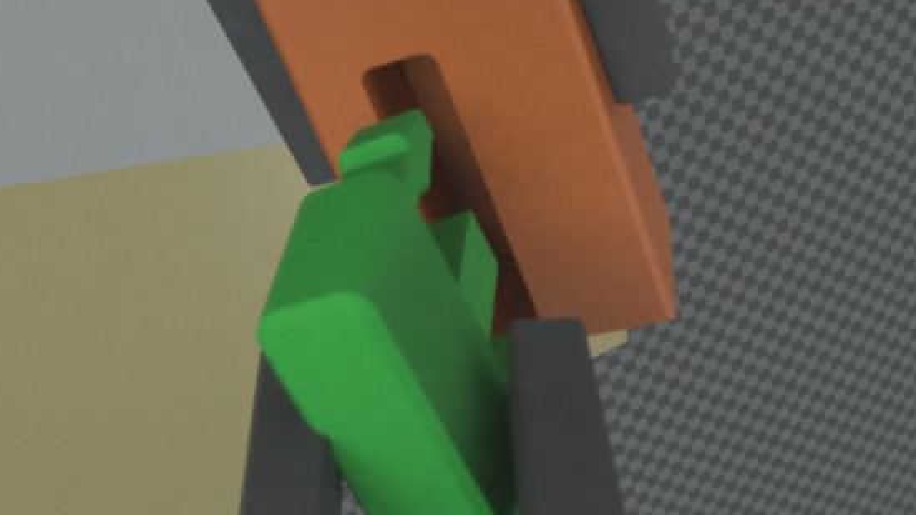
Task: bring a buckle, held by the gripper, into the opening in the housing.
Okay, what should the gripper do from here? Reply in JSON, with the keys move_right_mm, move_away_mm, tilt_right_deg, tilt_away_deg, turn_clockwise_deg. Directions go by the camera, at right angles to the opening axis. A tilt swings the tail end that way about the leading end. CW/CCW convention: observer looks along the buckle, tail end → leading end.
{"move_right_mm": -0.5, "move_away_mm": 0.0, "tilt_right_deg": 0, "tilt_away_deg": 0, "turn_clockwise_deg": 4}
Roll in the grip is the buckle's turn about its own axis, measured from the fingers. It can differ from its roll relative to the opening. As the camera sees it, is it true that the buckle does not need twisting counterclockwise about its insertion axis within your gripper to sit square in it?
Yes
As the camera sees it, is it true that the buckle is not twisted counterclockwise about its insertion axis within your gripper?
No
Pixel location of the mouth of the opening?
(454, 204)
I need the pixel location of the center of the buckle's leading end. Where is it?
(451, 245)
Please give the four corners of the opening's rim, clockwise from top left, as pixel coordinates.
(357, 72), (432, 50), (542, 326), (473, 340)
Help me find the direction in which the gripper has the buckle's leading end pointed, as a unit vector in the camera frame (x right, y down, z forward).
[0.16, -0.53, 0.83]
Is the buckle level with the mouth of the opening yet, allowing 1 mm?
no
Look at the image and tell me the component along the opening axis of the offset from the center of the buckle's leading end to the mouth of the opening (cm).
0.79
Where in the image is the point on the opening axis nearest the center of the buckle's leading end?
(447, 244)
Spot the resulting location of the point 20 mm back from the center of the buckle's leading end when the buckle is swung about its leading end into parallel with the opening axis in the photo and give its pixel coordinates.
(431, 363)
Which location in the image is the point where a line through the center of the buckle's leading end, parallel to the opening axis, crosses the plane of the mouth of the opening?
(458, 205)
